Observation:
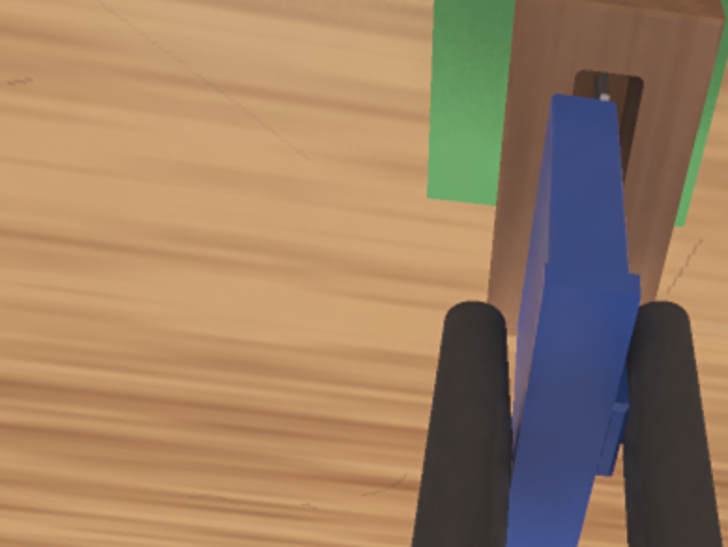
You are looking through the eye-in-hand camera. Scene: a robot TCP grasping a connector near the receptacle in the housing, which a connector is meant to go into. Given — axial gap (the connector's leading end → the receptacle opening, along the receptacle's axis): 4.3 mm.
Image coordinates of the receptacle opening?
(589, 199)
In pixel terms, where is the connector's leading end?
(562, 223)
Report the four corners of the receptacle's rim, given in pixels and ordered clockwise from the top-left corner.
(576, 68), (645, 77), (599, 306), (542, 300)
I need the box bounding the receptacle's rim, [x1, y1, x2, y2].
[542, 68, 645, 306]
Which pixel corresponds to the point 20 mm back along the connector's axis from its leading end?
(561, 389)
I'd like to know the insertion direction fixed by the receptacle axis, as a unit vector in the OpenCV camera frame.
[0.00, -0.69, 0.72]
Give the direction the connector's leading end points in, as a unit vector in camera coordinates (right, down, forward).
[0.00, -0.68, 0.73]
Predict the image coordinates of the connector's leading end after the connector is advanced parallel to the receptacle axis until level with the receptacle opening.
(563, 194)
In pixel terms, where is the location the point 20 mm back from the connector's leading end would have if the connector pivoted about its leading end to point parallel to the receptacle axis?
(560, 393)
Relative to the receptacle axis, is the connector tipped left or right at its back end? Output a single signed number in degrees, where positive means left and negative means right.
-0.3
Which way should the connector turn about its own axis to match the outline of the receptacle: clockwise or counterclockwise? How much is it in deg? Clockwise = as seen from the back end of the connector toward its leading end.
counterclockwise, 1.0°
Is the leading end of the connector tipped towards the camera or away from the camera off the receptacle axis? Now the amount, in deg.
away, 0.9°
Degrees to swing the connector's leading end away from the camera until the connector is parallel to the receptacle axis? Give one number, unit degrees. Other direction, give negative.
-0.9
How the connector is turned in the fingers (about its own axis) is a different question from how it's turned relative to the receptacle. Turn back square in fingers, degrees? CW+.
-8.5°
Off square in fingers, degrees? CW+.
+8.5°
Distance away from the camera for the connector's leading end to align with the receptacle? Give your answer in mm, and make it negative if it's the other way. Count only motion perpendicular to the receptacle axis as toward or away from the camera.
0.5
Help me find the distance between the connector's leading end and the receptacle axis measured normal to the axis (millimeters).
2.3 mm
